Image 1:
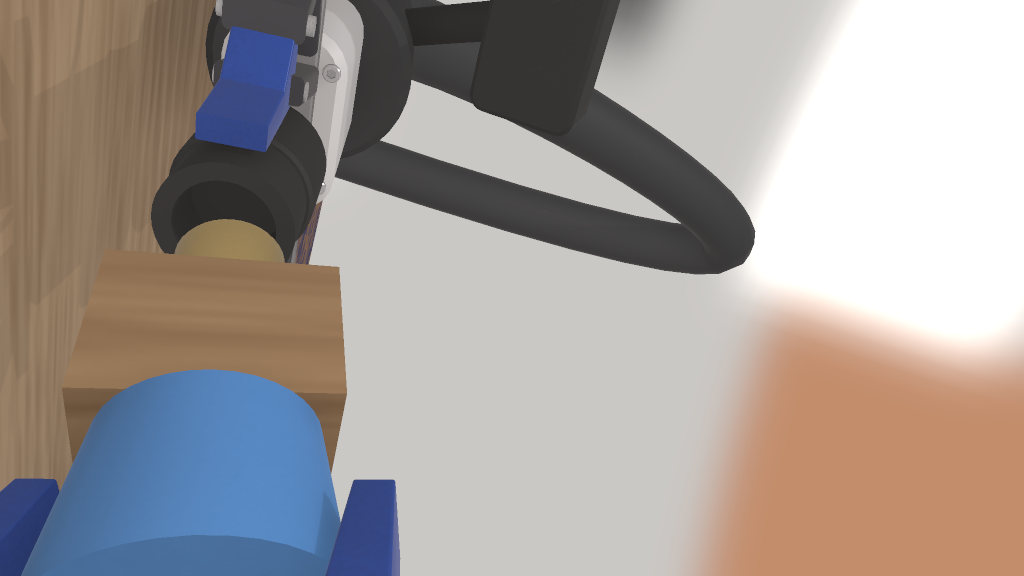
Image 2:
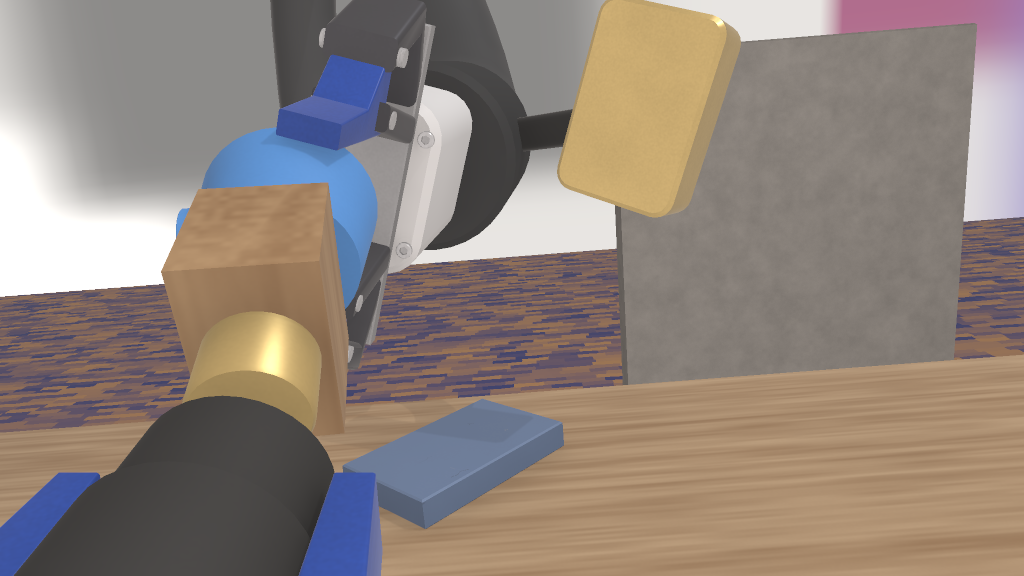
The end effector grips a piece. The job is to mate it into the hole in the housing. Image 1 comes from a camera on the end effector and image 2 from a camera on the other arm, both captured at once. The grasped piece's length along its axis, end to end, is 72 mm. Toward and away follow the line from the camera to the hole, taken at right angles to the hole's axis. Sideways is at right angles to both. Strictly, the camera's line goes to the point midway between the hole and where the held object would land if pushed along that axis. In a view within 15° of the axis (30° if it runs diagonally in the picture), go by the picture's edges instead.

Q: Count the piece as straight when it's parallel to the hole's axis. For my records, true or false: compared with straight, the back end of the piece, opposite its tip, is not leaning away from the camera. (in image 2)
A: True
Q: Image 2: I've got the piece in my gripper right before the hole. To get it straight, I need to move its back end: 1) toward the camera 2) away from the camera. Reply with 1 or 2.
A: 2
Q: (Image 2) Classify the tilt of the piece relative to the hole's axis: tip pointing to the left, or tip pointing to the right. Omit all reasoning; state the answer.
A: Right
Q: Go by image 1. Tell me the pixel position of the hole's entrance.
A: (224, 227)
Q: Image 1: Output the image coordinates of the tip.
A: (230, 259)
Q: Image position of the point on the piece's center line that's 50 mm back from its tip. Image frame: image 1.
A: (207, 475)
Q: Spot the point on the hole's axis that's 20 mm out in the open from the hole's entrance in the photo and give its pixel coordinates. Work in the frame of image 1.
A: (197, 276)
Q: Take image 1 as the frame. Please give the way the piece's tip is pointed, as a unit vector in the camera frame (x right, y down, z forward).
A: [-0.21, -0.65, 0.73]
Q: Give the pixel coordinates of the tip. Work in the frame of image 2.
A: (249, 419)
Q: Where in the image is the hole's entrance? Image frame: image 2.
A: (237, 480)
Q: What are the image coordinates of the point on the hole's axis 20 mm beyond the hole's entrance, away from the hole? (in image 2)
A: (278, 404)
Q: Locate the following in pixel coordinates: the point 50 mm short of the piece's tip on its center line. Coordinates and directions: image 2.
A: (282, 255)
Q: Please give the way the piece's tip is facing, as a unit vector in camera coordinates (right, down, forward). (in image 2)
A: [0.16, 0.54, -0.83]
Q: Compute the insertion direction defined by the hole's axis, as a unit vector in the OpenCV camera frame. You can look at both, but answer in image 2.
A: [0.00, 0.40, -0.92]
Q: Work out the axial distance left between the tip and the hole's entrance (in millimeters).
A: 10.1 mm
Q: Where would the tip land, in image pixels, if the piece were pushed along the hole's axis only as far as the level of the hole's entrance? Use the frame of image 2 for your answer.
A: (225, 459)
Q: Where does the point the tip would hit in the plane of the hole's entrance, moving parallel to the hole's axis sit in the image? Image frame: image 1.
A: (242, 235)
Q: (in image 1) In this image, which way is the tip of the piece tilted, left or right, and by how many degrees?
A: Left, 11.8 degrees
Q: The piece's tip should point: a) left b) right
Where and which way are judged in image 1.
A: b
